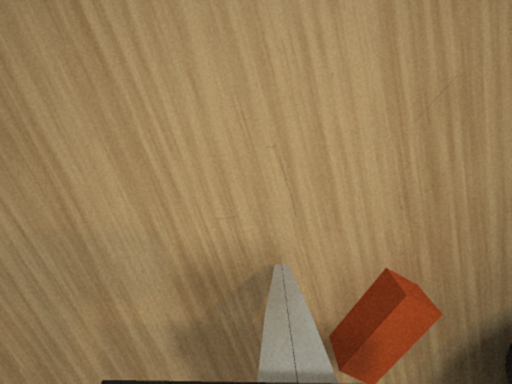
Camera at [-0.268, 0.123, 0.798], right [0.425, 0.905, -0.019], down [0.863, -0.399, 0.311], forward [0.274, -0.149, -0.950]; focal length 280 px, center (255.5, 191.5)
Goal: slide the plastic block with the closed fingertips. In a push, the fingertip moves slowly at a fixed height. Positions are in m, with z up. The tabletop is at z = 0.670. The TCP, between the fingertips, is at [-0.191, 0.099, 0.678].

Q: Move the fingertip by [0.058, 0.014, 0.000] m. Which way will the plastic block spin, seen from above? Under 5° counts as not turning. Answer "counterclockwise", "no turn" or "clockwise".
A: counterclockwise
